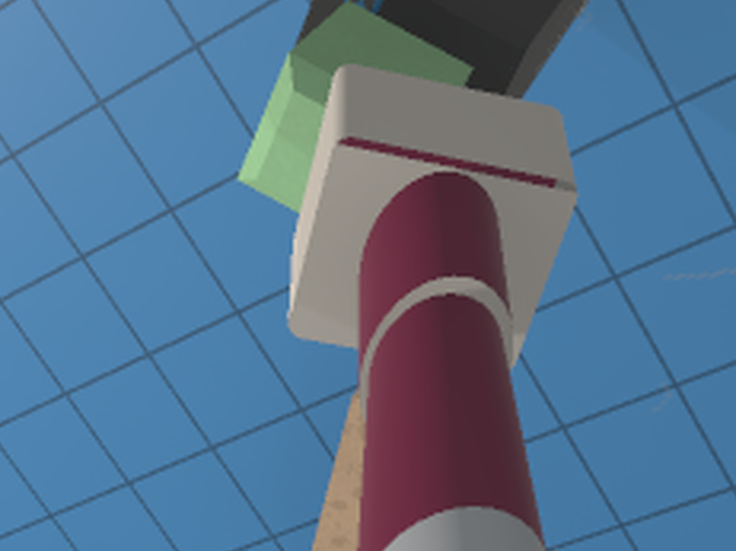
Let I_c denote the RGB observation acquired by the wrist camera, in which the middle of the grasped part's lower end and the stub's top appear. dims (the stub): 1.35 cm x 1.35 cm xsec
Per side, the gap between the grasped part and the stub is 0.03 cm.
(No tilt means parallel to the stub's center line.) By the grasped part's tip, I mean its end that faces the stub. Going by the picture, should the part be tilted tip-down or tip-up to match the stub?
tip-down

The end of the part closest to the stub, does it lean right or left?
It leans left.

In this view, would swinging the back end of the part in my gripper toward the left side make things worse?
No

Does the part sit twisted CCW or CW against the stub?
It sits twisted 9° CCW.

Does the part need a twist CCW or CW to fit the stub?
It needs a 9° twist CW.

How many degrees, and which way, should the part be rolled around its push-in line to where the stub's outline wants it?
9° clockwise.

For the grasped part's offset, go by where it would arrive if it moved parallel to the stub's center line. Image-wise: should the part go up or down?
Down

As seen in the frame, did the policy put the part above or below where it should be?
Above

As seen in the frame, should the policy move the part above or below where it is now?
Below

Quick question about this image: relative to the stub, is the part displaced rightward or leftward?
It's displaced rightward.

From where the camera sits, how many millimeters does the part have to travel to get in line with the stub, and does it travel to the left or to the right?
10.8 mm, to the left
